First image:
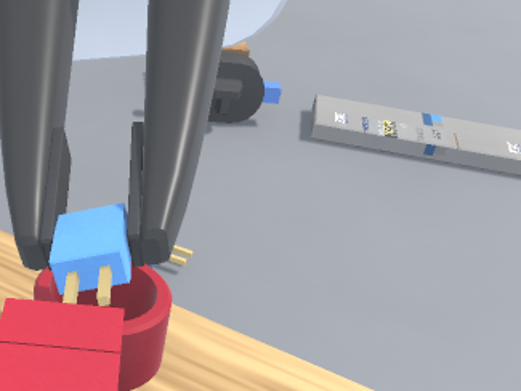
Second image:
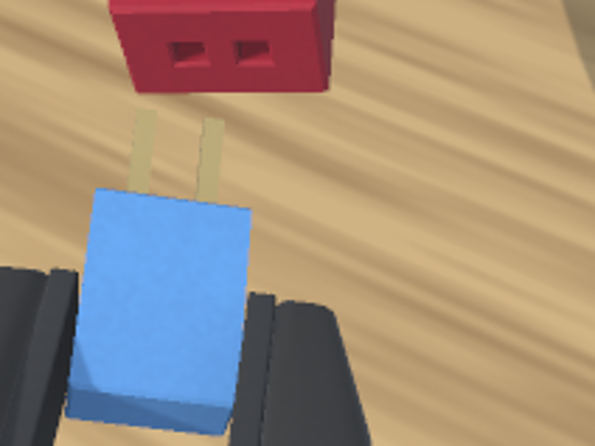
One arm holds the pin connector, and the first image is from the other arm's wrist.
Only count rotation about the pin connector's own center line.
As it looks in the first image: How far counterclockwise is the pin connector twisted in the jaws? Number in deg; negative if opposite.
7
